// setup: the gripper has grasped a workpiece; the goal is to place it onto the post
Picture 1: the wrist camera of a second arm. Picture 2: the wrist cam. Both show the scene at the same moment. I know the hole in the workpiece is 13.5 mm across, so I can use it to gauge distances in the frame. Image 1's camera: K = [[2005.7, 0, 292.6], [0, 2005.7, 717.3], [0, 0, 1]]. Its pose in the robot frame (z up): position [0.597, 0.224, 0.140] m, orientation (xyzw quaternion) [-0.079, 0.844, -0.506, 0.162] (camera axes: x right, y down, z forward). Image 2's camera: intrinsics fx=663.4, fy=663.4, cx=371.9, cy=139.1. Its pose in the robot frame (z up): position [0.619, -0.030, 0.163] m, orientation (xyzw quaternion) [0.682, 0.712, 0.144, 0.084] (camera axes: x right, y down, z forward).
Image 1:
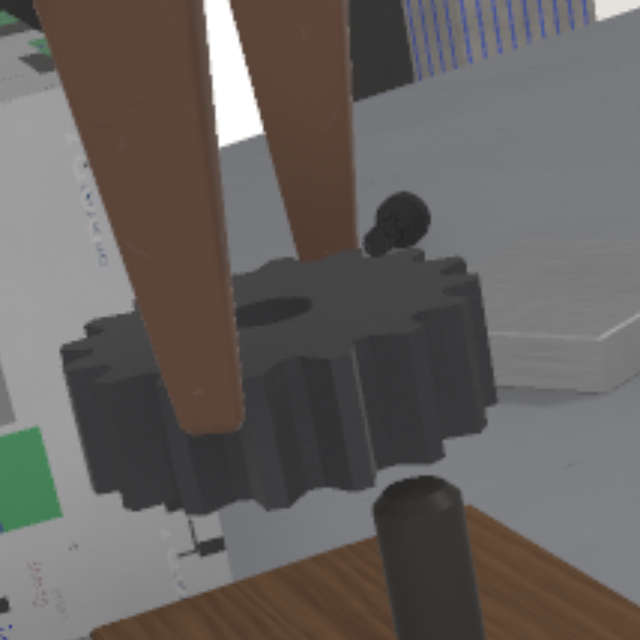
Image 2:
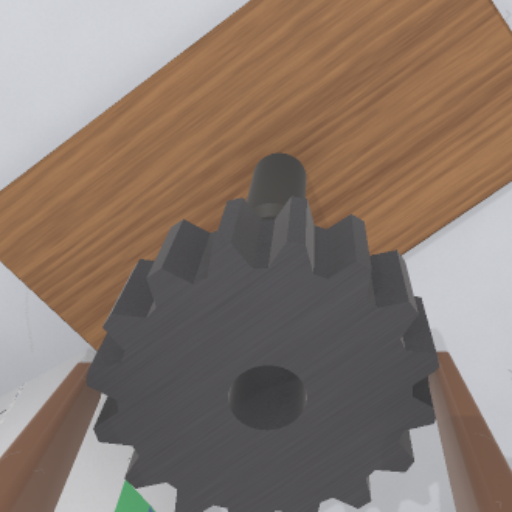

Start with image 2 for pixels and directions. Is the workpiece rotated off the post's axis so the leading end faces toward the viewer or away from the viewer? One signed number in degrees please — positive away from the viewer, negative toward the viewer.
0
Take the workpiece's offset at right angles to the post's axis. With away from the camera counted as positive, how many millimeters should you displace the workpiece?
-16.3 mm
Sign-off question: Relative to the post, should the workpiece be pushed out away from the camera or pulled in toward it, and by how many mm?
In toward the camera, 16.3 mm
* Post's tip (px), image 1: (414, 487)
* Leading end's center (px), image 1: (291, 434)
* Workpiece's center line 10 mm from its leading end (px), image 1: (278, 368)
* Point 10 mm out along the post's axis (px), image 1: (402, 422)
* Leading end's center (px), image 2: (274, 335)
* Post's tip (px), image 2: (271, 236)
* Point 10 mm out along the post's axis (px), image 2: (267, 260)
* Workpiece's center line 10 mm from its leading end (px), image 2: (270, 367)
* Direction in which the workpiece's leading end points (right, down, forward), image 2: [-0.08, -0.31, 0.95]
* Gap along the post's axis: 10.2 mm
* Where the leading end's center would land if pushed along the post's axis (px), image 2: (277, 306)
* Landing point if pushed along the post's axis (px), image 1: (304, 499)
